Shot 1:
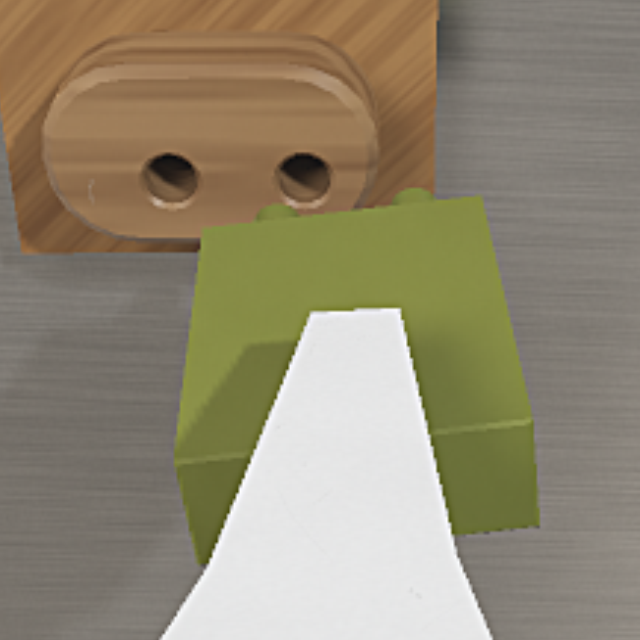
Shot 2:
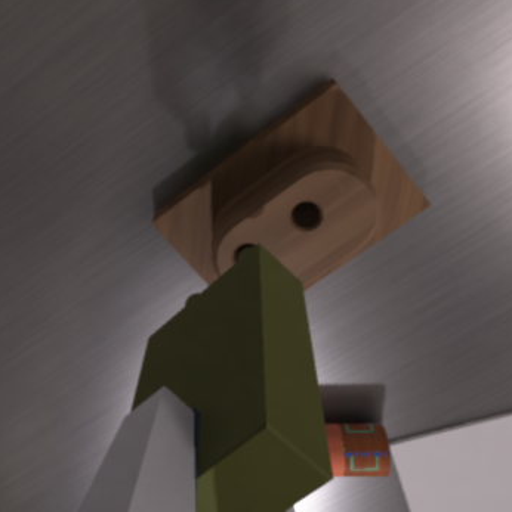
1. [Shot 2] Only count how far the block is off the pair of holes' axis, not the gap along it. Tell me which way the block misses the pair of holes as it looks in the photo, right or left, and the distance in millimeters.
Left, 13 millimeters
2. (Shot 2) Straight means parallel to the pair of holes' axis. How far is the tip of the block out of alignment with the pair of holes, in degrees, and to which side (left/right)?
2 degrees, right
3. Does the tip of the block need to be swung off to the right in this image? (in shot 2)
No.
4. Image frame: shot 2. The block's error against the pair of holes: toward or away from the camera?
Away
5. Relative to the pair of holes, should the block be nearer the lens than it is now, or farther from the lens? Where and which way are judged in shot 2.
Nearer
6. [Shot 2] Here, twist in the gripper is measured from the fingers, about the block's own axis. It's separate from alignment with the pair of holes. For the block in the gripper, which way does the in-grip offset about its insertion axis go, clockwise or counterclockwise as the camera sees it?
counterclockwise
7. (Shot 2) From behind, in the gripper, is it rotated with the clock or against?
against
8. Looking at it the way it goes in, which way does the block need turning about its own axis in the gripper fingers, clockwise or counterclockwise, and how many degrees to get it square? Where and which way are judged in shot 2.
2° clockwise
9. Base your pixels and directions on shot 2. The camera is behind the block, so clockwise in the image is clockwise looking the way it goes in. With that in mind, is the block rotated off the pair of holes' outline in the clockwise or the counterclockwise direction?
It's rotated off in the counterclockwise direction.
